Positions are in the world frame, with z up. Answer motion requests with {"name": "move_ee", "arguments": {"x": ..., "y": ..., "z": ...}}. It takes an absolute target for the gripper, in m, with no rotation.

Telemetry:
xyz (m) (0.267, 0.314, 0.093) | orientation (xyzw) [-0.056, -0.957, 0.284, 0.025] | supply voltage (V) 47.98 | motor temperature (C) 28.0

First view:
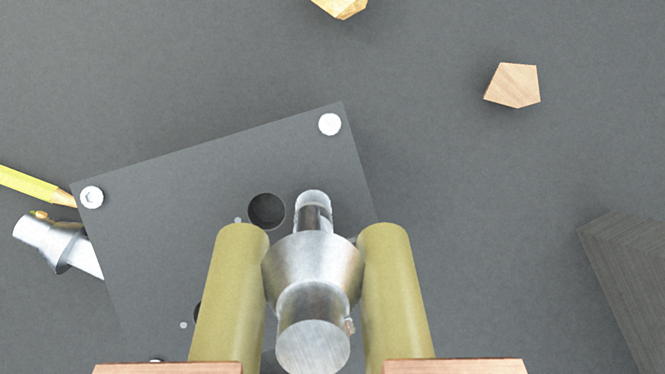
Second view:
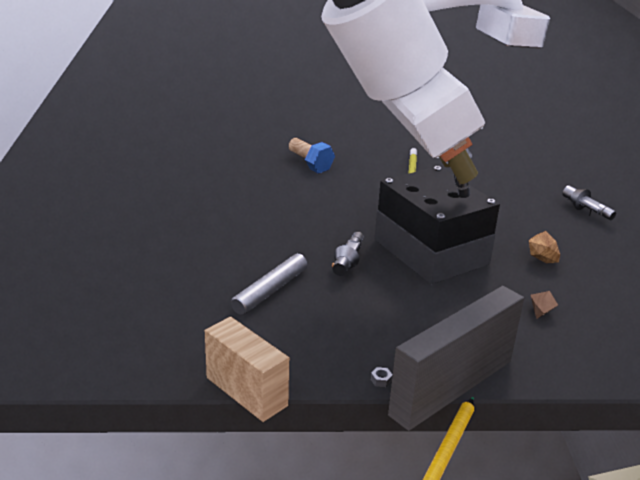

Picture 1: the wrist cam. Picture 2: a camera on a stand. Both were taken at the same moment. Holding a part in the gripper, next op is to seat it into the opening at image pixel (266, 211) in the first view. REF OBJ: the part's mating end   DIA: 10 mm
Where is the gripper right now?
(0.267, 0.314, 0.093)
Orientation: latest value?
[-0.056, -0.957, 0.284, 0.025]
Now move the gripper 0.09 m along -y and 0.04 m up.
{"name": "move_ee", "arguments": {"x": 0.267, "y": 0.224, "z": 0.133}}
